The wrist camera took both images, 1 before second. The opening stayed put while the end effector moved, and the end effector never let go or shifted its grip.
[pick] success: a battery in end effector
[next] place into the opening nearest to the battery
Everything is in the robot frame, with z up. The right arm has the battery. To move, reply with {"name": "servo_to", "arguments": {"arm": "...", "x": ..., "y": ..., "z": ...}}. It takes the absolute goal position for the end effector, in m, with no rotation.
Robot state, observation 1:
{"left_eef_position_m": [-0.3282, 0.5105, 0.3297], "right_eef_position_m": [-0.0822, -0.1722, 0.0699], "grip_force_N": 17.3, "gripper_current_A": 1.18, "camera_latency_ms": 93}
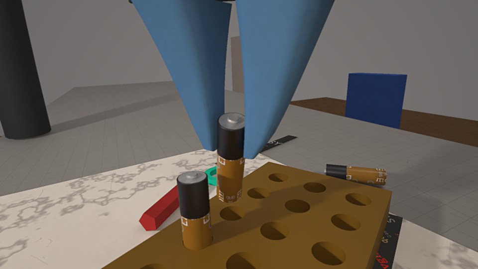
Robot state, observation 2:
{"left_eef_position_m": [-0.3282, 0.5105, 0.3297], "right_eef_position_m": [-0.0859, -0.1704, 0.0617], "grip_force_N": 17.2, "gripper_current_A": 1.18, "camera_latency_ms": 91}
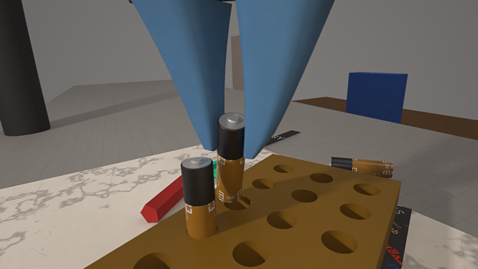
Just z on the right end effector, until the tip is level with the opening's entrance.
{"name": "servo_to", "arguments": {"arm": "right", "x": -0.0859, "y": -0.1704, "z": 0.0567}}
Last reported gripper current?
1.18 A
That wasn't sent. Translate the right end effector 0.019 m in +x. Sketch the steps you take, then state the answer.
Now at [-0.0859, -0.1704, 0.0617]
Move by [0.0190, 0.0000, 0.0000]
x: -0.0859 + 0.0190 = -0.0669
y: -0.1704 + 0.0000 = -0.1704
z: 0.0617 + 0.0000 = 0.0617
So: {"name": "servo_to", "arguments": {"arm": "right", "x": -0.0669, "y": -0.1704, "z": 0.0617}}
